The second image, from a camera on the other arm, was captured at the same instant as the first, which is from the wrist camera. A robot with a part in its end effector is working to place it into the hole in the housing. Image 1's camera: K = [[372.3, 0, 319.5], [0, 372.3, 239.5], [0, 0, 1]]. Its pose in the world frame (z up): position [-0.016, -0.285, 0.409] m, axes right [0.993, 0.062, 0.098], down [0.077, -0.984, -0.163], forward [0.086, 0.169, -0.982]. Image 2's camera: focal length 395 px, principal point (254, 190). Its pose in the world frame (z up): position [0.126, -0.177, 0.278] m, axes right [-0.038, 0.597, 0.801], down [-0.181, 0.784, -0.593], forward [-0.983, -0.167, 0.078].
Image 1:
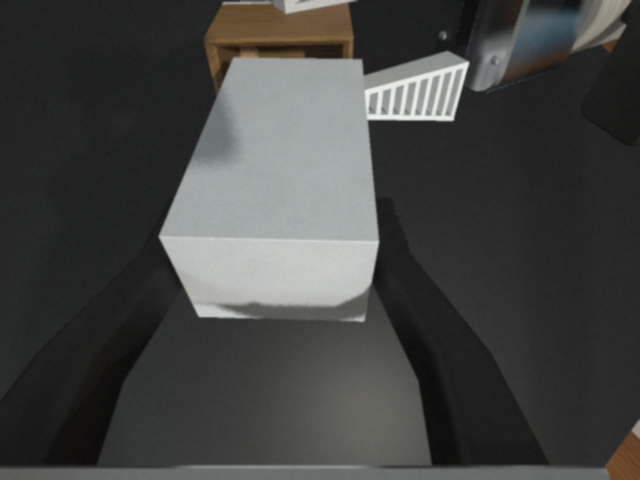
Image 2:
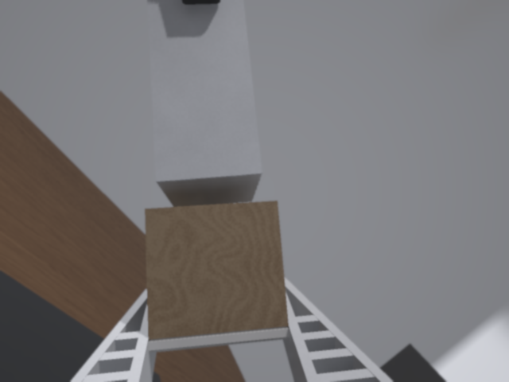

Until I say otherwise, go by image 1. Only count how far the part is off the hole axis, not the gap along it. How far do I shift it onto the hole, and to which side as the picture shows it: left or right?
6.5 mm to the left

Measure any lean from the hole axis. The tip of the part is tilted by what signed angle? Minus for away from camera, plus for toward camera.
+2°

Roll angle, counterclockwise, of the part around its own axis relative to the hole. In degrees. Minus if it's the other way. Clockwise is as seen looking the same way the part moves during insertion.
-1

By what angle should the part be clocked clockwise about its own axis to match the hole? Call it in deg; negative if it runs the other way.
-1

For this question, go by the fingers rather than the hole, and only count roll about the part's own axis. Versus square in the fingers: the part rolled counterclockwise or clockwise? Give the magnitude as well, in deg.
0 degrees

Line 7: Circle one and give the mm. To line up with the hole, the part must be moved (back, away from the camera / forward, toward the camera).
Back, away from the camera, 1.2 mm

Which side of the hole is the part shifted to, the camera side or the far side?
The camera side, 1.2 mm.

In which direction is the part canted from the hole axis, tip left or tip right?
Right

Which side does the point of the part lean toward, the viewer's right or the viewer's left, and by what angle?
The viewer's right, 2°

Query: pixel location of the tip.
(299, 102)

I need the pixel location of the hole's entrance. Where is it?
(283, 93)

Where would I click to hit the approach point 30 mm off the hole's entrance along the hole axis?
(277, 135)

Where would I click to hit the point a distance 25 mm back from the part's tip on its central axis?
(294, 140)

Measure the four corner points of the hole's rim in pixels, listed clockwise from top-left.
(214, 48), (343, 46), (341, 131), (233, 133)

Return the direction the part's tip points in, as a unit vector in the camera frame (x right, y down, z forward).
[0.03, -0.76, 0.65]

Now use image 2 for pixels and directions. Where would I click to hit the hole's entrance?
(213, 215)

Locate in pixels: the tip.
(212, 193)

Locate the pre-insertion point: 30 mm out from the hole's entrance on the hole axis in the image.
(208, 139)

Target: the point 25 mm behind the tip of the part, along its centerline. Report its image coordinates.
(206, 129)

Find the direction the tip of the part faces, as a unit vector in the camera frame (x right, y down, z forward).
[0.10, 0.97, -0.21]

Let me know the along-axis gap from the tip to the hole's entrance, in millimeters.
7.3

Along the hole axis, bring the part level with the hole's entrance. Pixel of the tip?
(213, 213)

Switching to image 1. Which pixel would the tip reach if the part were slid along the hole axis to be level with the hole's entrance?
(300, 93)
